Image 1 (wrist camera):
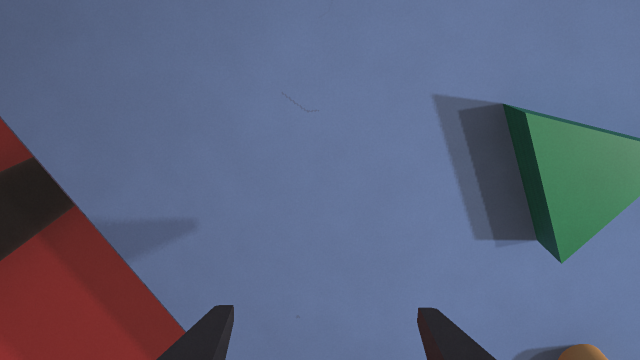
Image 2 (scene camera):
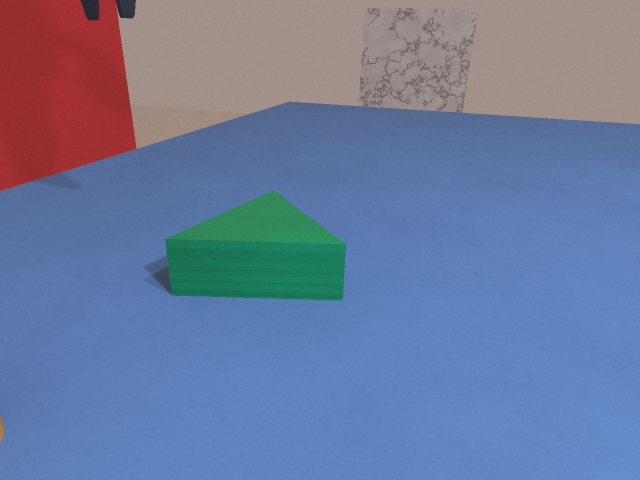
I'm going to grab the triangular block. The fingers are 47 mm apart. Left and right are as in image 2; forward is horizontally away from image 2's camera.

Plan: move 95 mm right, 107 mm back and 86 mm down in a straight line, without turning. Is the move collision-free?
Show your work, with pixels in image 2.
Path of the gripper's tip: (108, 19) to (297, 300)
Height above the table: 95 mm to 9 mm
After 140 mm, a finger hits the triangular block at (215, 219).
Answer: No
